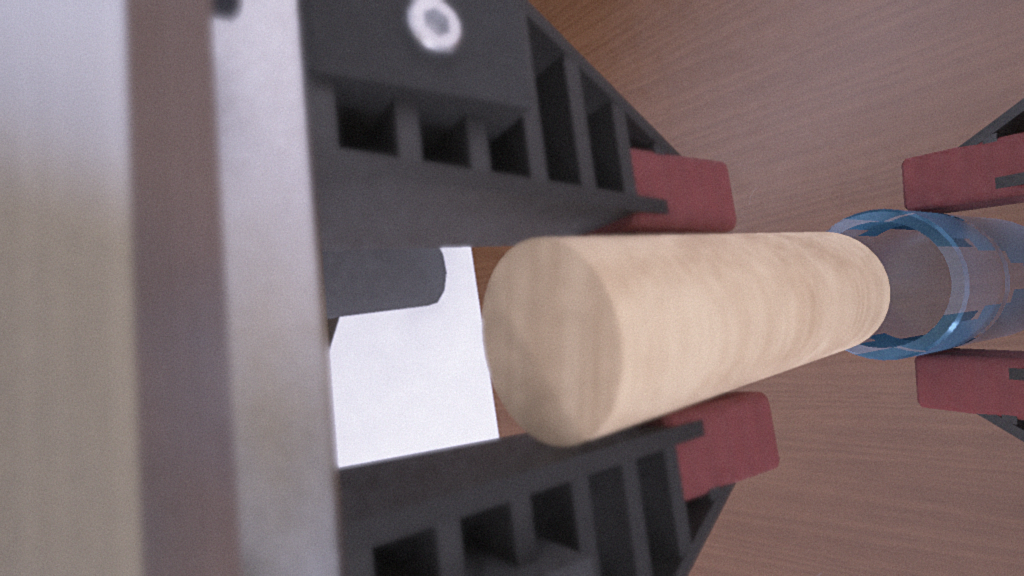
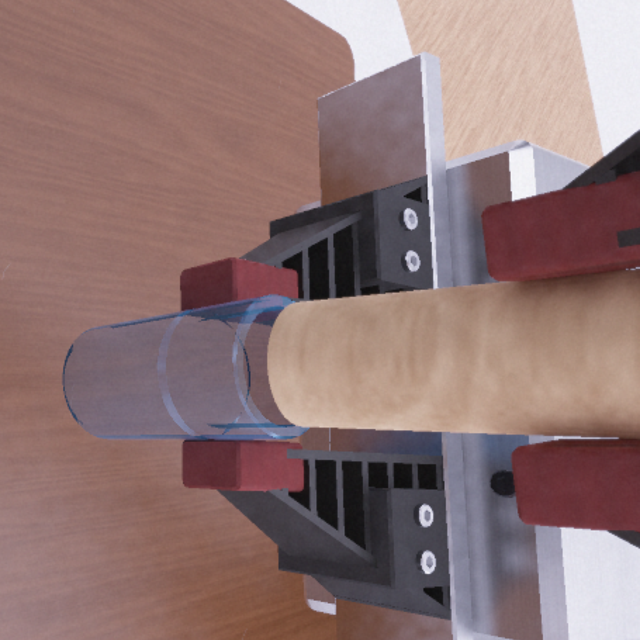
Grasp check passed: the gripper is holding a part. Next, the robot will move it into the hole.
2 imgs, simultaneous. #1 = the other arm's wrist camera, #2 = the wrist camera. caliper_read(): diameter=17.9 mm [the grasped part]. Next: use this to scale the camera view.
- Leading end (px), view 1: x=820, y=291
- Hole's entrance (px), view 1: x=874, y=284
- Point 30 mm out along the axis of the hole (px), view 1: x=751, y=292
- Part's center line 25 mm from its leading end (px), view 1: x=731, y=307
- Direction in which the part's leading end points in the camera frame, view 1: [0.78, -0.07, 0.62]
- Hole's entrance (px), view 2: x=283, y=366
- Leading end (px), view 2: x=302, y=364
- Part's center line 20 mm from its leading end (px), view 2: x=461, y=359
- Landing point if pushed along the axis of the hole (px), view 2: x=264, y=367
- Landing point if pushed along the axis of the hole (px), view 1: x=842, y=290
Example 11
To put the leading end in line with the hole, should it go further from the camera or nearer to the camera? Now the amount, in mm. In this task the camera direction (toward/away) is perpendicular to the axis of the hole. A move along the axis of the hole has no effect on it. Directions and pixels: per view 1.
4.7 mm nearer
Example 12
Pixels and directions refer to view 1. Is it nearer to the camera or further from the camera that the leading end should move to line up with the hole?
Nearer
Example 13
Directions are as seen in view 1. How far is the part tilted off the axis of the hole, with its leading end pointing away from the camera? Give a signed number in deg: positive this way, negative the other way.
6
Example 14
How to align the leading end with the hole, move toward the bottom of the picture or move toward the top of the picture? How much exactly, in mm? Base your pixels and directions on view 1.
0.5 mm up
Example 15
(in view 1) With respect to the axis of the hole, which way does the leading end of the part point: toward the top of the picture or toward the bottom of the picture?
Up
